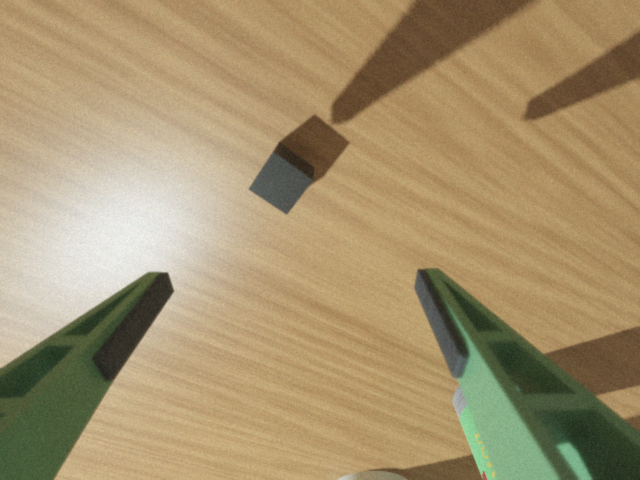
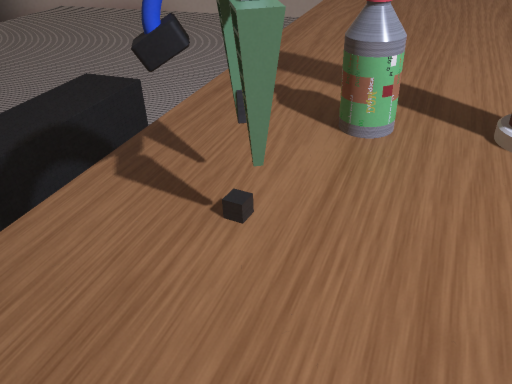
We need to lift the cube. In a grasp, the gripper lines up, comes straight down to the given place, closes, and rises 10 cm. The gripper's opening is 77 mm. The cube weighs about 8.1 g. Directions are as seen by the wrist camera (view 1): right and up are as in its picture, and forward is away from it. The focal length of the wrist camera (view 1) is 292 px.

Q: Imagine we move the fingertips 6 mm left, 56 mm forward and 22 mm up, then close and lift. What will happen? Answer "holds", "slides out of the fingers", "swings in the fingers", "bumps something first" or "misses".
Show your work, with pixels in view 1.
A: Open fingertips: (215, 222) and (366, 220)
Their height above the table: 10 mm
Way in: clear.
Between the pads: nothing. They close 4 mm to the side of it.
Answer: misses

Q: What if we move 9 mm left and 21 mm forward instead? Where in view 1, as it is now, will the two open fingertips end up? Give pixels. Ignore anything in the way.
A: (176, 274) and (374, 272)

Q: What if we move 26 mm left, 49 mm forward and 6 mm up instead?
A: (169, 254) and (327, 252)

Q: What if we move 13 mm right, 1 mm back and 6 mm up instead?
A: (210, 262) and (457, 258)

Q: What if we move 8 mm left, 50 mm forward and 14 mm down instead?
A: (208, 295) and (366, 293)
